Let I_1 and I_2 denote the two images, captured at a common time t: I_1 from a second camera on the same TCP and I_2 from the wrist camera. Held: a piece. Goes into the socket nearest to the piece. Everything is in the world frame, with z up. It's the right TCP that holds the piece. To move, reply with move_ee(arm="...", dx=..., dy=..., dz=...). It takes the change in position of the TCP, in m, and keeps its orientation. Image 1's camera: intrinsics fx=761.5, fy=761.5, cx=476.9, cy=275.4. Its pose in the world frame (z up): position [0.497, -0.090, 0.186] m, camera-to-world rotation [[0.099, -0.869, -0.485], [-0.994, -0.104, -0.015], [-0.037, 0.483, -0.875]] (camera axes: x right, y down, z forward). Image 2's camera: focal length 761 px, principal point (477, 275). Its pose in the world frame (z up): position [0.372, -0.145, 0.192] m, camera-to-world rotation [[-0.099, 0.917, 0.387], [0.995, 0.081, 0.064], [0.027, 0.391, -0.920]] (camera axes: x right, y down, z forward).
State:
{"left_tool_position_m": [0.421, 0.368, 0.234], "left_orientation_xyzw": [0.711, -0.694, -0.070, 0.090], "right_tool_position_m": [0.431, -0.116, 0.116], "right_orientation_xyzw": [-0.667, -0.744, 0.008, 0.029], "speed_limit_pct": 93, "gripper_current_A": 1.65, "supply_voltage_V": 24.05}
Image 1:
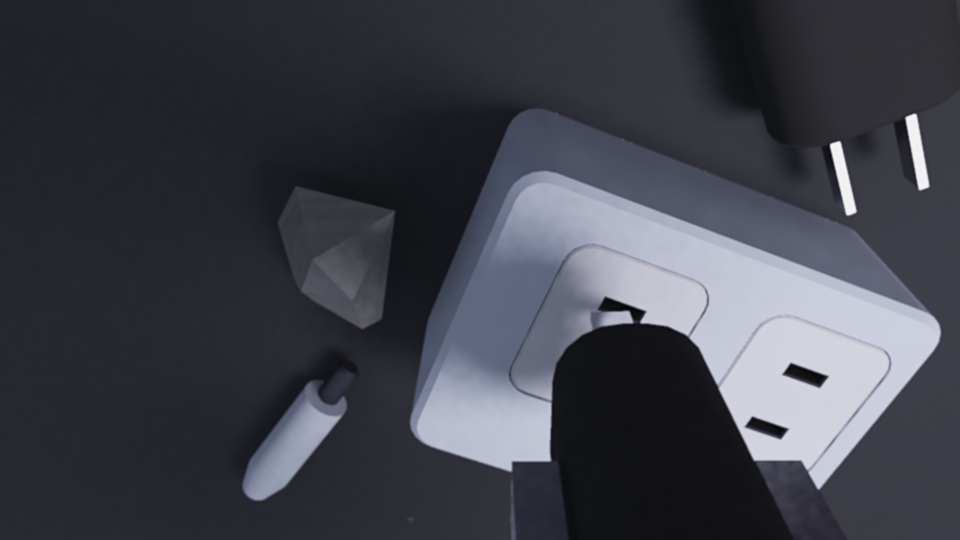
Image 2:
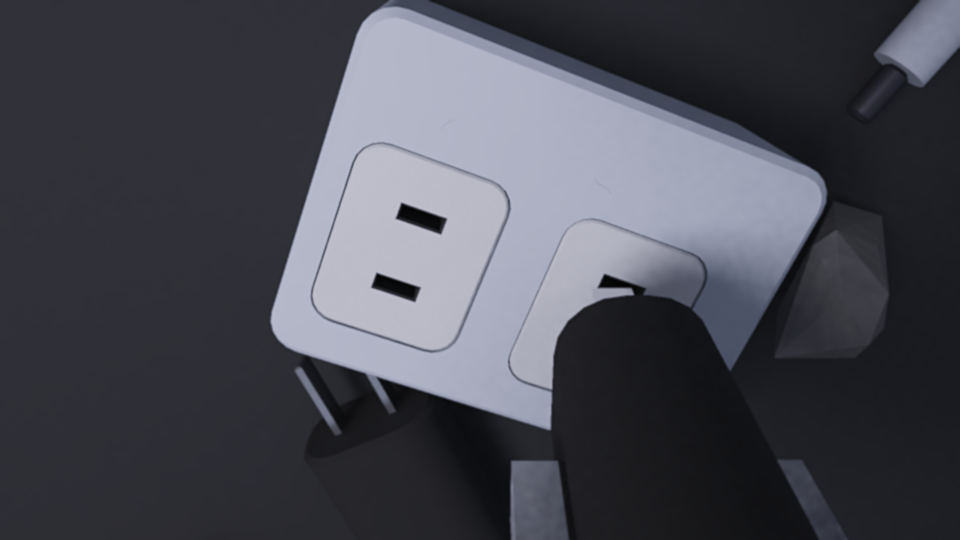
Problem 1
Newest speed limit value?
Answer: 93%

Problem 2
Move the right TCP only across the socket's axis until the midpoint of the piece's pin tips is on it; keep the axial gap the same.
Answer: move_ee(arm="right", dx=0.000, dy=0.000, dz=0.000)
